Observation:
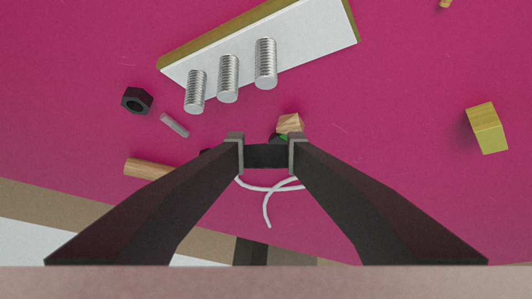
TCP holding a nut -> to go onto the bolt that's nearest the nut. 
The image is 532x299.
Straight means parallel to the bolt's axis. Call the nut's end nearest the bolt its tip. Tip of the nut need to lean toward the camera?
No
